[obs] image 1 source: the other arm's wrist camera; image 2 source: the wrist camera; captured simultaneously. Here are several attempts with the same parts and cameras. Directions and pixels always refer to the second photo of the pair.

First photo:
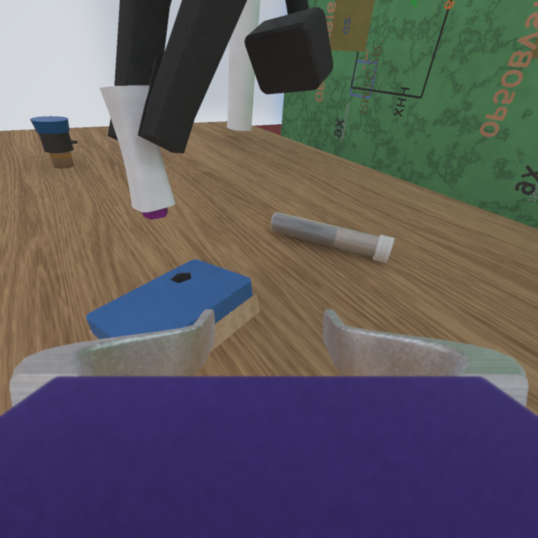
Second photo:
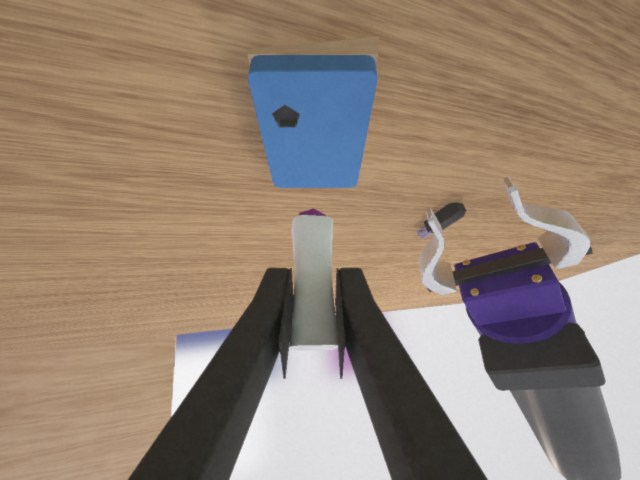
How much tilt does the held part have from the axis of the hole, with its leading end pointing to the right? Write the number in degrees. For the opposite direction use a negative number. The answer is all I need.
-1.5

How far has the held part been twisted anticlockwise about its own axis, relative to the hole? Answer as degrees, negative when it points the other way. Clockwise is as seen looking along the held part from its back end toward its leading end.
-8.9
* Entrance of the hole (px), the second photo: [286, 117]

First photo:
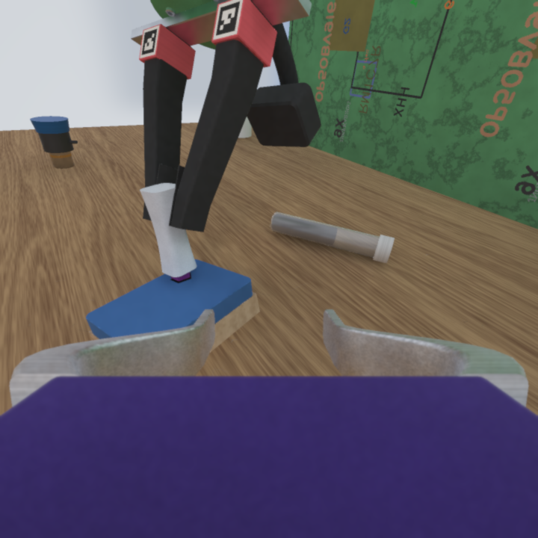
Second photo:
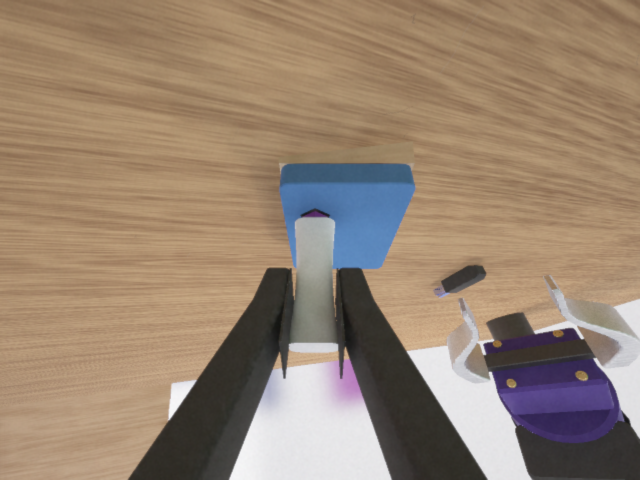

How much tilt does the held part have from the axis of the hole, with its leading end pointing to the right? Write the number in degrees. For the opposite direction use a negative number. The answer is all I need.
0.0

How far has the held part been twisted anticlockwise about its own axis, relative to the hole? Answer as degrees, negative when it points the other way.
0.0
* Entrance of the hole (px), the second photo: [315, 217]

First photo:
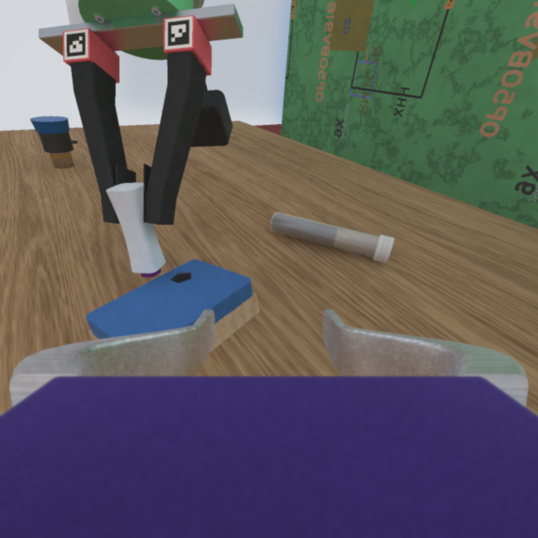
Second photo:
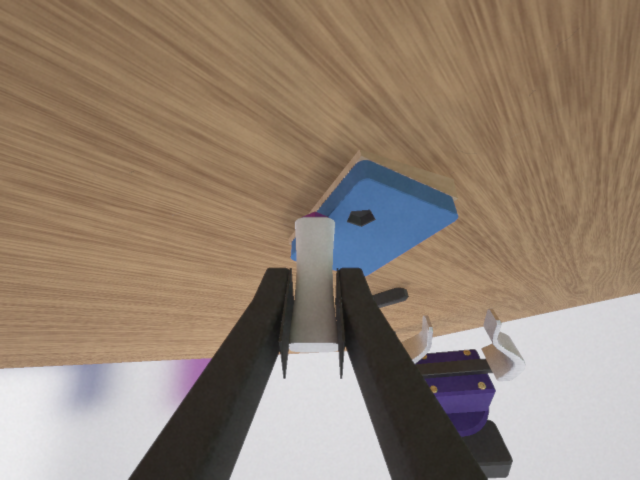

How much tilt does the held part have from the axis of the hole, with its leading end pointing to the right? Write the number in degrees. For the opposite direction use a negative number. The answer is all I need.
-0.6

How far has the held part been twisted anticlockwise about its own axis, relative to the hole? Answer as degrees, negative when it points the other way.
+27.2
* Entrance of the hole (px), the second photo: [360, 218]

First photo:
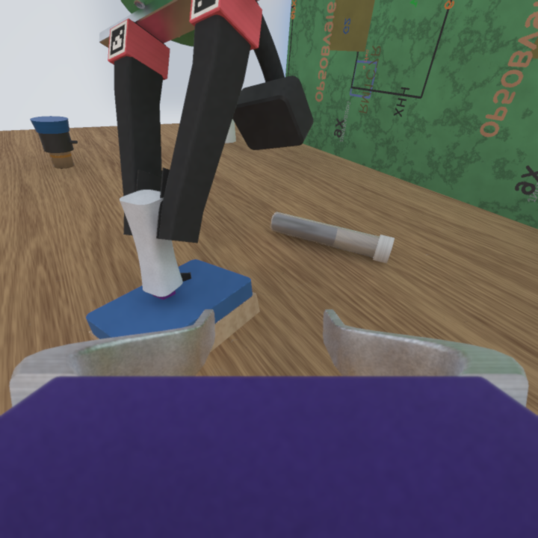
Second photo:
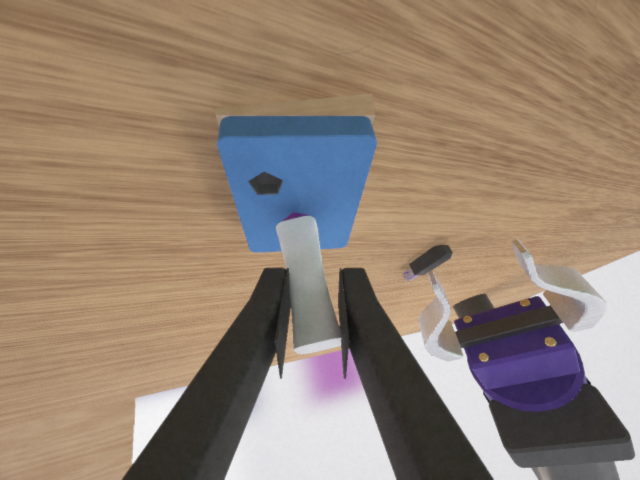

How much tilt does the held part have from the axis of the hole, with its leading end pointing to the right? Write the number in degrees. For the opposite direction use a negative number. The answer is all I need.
-5.8

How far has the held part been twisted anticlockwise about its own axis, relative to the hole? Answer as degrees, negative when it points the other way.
+11.0
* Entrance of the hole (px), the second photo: [266, 184]

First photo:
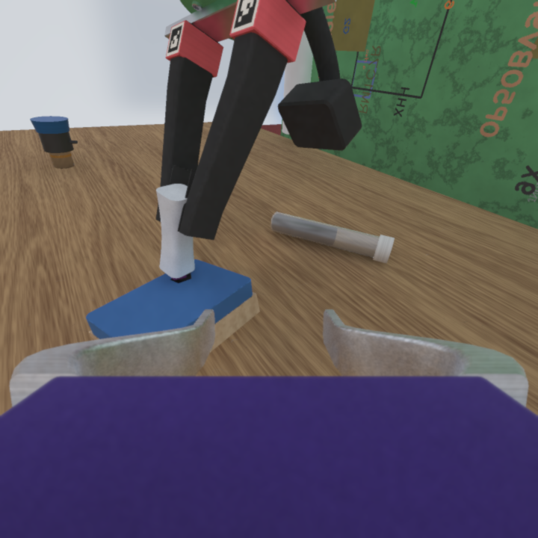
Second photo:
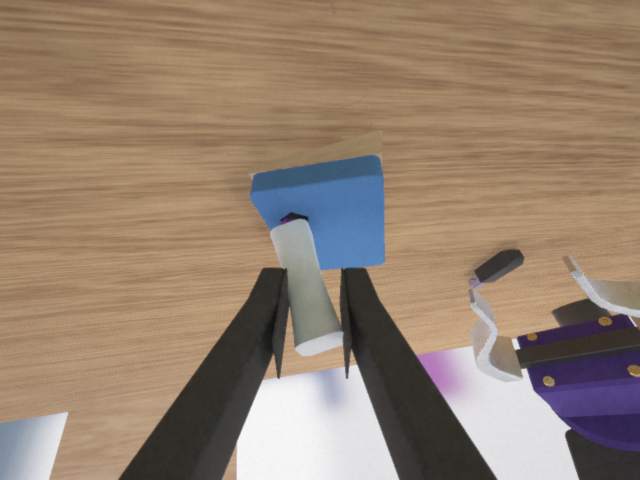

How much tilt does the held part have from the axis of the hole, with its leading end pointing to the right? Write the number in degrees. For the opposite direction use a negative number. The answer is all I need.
-14.8

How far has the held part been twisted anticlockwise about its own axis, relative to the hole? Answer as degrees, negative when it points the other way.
-0.7
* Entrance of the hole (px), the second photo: [295, 221]
